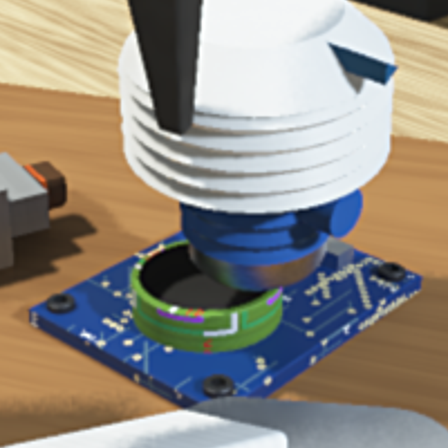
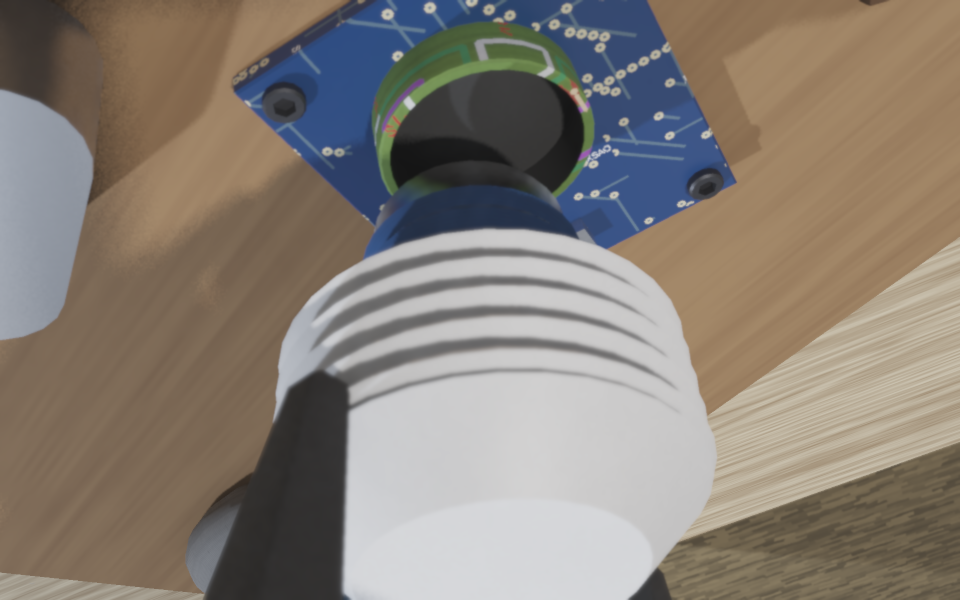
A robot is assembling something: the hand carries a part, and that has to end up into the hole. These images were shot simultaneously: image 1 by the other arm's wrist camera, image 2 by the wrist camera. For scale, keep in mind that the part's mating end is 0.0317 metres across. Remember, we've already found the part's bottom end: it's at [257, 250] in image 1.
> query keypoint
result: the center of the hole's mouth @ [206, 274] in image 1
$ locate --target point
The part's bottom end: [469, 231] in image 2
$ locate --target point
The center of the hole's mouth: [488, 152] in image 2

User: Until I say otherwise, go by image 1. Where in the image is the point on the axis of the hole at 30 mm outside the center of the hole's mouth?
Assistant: [205, 158]
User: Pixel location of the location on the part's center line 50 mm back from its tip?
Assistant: [255, 58]
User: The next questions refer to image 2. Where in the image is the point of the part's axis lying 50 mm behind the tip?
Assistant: [494, 493]
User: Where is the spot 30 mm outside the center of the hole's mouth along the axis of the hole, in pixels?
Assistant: [529, 290]
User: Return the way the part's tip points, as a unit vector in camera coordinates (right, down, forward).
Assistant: [-0.07, -0.73, 0.68]
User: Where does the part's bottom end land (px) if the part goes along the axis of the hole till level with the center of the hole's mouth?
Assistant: [462, 203]
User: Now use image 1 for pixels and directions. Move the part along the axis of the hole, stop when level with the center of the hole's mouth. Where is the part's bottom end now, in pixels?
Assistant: [257, 275]
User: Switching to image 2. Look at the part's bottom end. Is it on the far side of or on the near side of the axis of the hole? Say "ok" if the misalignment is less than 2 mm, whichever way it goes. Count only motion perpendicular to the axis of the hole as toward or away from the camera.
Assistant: Far side
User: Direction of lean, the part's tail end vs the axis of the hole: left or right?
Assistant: Left
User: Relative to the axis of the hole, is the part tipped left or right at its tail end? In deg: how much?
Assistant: Left, 6°
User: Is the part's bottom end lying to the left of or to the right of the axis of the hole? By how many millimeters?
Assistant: Left, 6 mm
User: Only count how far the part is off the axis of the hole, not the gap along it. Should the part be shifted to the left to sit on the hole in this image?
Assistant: No
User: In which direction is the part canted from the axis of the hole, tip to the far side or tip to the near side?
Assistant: Far side
